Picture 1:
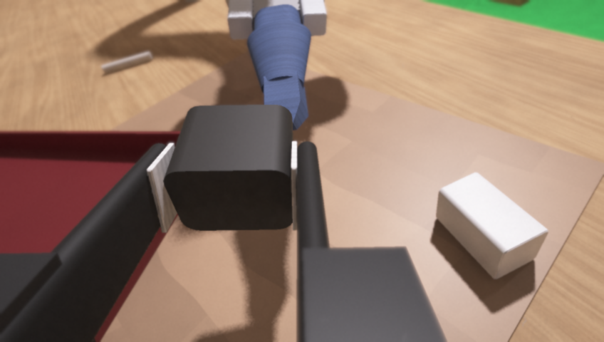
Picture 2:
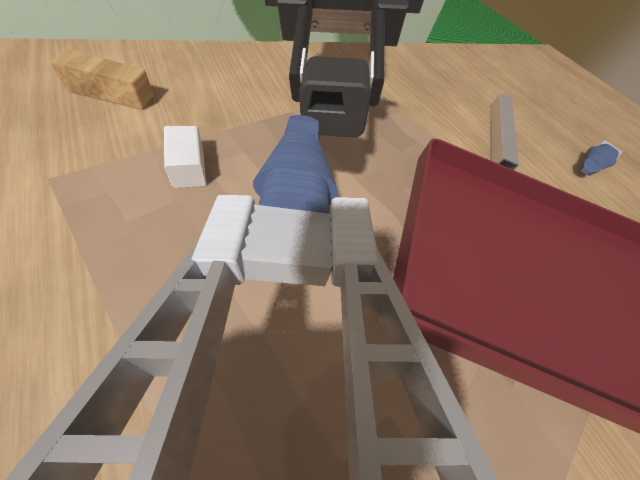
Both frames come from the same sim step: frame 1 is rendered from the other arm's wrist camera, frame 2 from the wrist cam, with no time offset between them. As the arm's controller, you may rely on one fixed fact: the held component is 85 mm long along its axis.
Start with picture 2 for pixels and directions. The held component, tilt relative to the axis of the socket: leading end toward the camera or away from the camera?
Away
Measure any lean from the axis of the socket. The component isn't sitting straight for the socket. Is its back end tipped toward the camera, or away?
Toward
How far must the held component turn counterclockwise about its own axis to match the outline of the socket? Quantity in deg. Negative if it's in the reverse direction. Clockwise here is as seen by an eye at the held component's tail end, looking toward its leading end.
8
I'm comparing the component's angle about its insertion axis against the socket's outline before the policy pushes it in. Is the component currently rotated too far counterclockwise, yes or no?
No.
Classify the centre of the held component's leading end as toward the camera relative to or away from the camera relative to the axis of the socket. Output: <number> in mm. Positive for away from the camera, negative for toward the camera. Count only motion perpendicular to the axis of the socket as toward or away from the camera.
7
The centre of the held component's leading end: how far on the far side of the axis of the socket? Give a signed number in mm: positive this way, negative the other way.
7
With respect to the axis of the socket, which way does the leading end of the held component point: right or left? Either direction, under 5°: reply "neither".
neither
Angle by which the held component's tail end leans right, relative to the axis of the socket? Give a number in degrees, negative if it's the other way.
3
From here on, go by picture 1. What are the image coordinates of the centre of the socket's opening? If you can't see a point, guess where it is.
[252, 124]
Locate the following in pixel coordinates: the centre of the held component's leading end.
[285, 127]
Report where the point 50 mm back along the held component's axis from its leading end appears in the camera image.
[279, 43]
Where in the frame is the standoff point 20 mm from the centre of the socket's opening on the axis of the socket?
[257, 88]
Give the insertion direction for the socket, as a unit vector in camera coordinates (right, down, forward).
[0.02, 0.73, -0.69]
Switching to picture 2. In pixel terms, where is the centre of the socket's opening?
[326, 102]
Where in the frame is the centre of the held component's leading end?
[304, 119]
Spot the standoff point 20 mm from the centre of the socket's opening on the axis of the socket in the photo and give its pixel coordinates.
[323, 126]
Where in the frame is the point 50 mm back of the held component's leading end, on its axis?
[296, 185]
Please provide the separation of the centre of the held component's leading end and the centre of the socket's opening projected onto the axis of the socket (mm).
5 mm
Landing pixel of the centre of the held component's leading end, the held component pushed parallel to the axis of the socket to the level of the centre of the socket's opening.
[305, 113]
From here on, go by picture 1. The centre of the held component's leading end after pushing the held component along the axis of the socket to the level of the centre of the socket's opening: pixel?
[285, 138]
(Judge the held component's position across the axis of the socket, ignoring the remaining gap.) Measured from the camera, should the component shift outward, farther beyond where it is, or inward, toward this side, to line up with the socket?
Inward
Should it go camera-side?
Yes.
